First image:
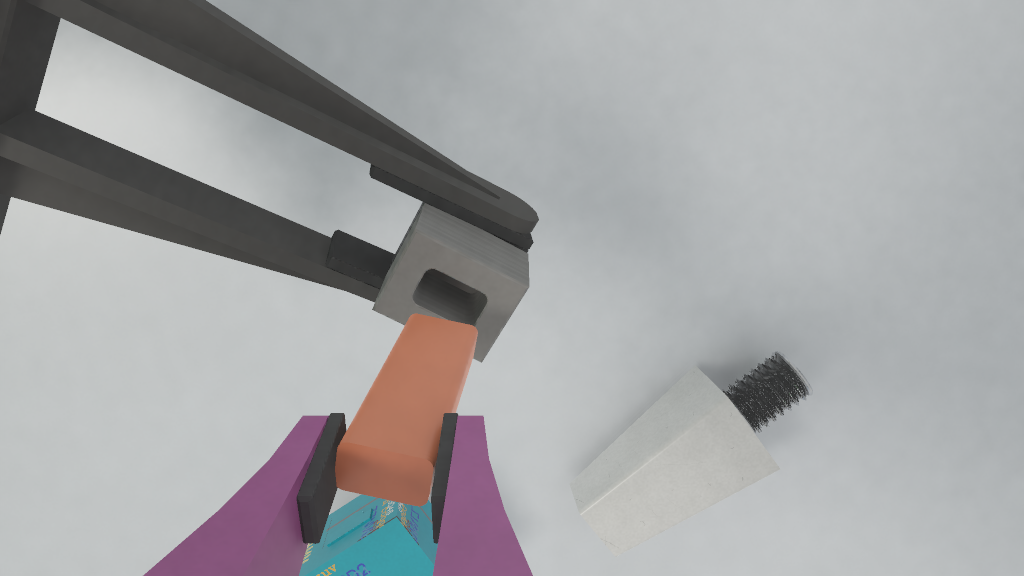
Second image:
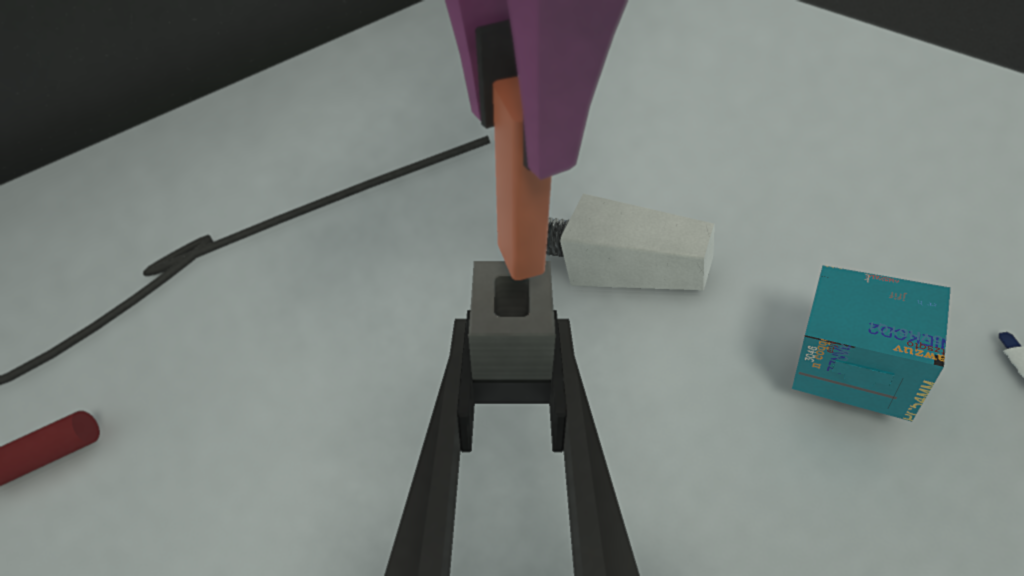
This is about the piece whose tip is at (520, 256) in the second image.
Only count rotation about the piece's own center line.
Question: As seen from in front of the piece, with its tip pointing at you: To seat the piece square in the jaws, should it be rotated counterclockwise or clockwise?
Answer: Clockwise
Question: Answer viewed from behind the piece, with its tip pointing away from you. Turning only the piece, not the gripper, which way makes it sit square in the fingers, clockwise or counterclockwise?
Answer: Counterclockwise
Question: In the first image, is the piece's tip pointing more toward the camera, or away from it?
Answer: Away
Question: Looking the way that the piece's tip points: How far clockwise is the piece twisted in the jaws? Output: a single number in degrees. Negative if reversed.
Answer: 11
